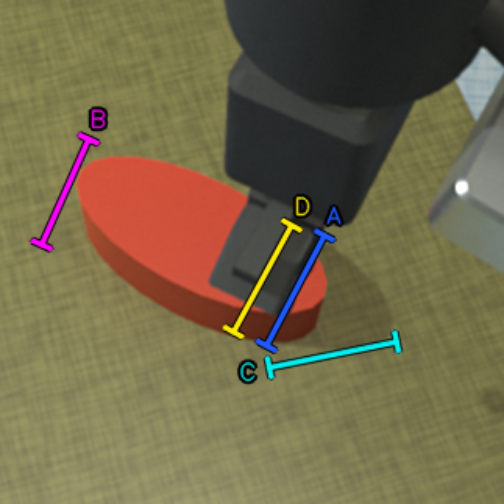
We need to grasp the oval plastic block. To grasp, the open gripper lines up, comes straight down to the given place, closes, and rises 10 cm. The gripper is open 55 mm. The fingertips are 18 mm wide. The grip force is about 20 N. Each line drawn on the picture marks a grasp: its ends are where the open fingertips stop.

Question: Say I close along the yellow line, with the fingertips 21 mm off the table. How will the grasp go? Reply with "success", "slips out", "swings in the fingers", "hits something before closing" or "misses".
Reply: success
